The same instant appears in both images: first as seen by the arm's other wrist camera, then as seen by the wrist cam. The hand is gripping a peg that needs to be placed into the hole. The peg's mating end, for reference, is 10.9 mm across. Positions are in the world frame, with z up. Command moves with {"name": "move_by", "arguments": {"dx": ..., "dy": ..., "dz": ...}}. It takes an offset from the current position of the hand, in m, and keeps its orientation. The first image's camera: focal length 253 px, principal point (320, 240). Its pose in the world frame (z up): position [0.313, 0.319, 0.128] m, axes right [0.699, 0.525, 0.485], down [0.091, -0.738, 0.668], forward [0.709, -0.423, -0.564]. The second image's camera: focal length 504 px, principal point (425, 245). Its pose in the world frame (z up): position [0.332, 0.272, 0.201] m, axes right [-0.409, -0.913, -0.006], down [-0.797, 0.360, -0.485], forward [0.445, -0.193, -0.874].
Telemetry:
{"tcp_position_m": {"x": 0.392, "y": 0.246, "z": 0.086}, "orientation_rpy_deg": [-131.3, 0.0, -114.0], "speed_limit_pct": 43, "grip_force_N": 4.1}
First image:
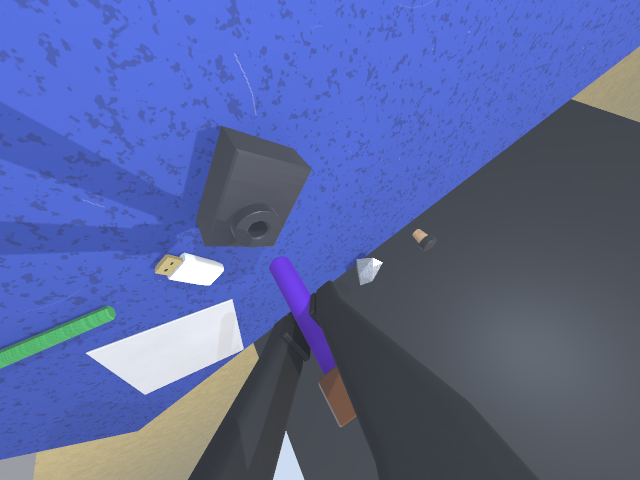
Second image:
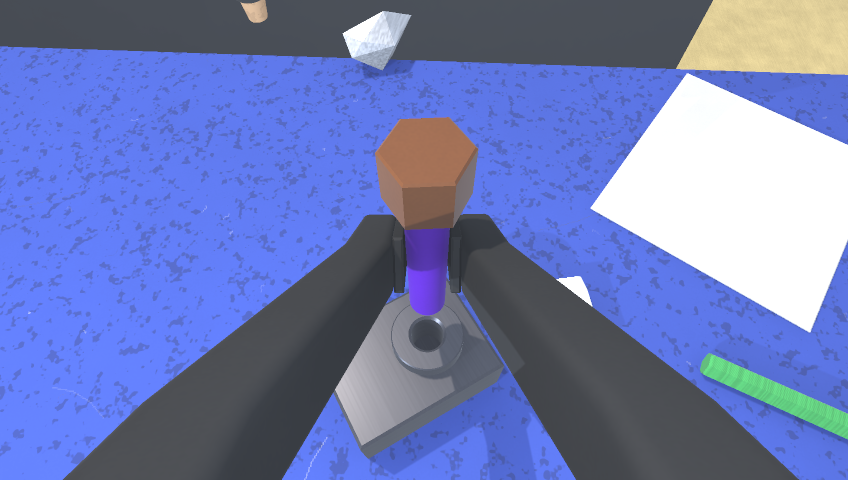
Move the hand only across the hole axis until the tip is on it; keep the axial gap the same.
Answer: {"name": "move_by", "arguments": {"dx": -0.003, "dy": 0.001, "dz": 0.000}}

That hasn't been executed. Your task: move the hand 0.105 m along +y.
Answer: {"name": "move_by", "arguments": {"dx": 0.000, "dy": 0.105, "dz": 0.000}}
